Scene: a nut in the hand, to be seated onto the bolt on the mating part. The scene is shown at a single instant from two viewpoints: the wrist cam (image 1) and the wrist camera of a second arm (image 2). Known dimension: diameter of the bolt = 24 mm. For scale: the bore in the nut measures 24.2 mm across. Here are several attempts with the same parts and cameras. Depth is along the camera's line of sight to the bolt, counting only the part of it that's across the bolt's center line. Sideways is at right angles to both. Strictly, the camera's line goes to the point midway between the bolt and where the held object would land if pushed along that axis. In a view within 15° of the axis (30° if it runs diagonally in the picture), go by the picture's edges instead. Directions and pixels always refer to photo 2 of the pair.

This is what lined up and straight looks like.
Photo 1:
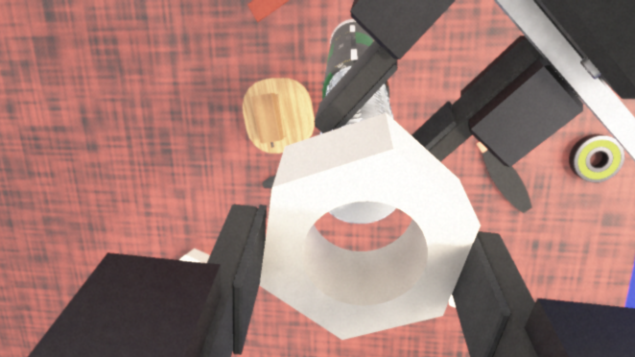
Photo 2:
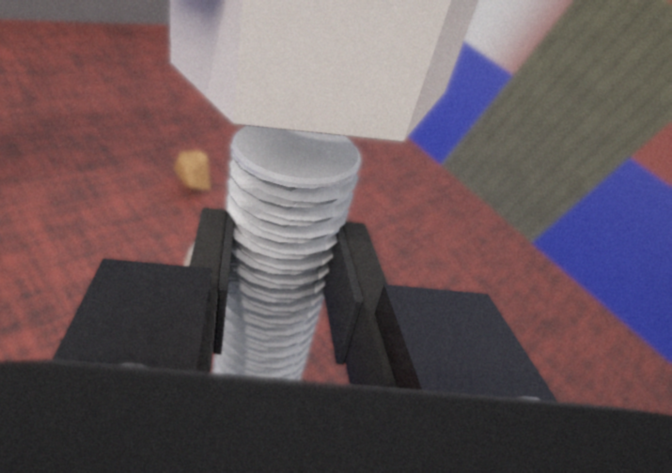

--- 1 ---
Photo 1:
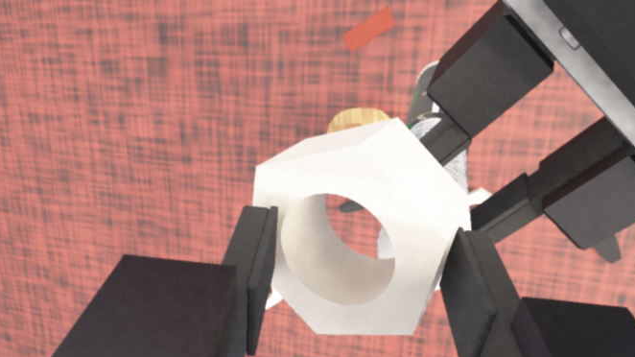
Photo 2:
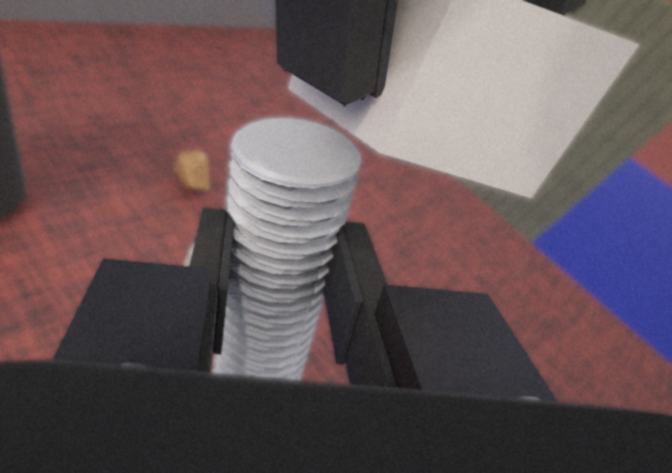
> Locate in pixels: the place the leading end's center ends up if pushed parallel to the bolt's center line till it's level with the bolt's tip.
[402, 163]

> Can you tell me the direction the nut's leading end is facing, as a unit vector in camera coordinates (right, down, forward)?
[-0.29, 0.80, 0.52]

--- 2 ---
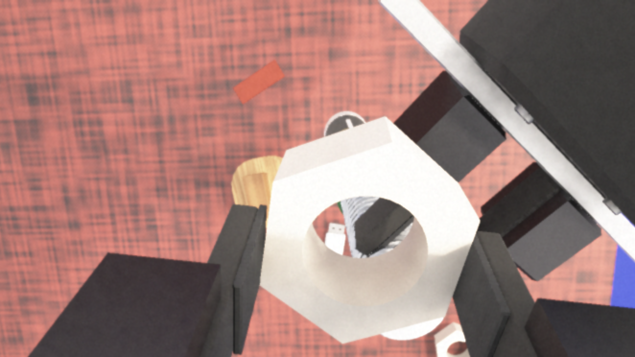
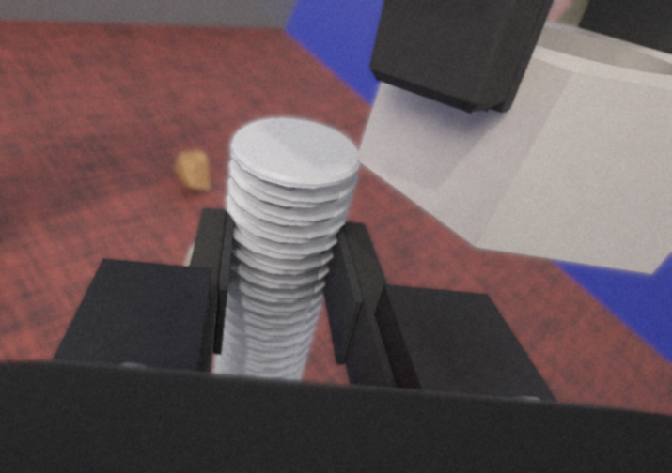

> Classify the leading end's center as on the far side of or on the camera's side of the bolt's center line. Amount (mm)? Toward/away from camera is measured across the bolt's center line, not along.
3.1 mm to the camera's side

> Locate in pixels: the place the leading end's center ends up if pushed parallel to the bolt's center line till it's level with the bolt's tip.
[486, 206]

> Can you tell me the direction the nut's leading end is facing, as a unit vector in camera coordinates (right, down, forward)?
[-0.16, 0.80, 0.58]

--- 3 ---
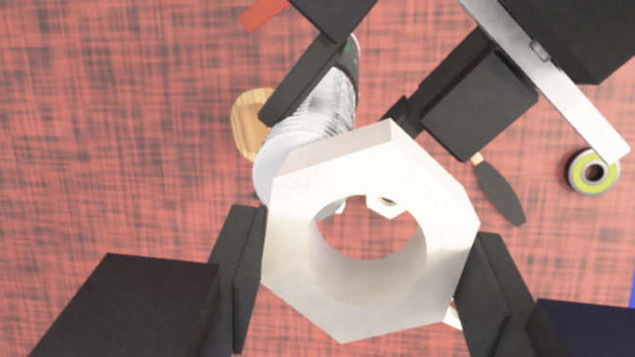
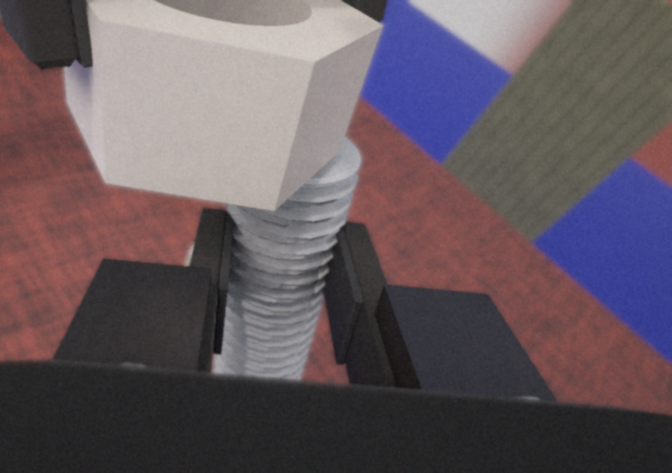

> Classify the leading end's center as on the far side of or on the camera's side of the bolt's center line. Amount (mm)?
5.5 mm to the camera's side

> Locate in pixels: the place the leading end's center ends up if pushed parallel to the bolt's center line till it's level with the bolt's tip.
[205, 150]

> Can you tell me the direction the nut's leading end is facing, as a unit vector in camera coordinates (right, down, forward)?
[-0.18, 0.73, 0.66]
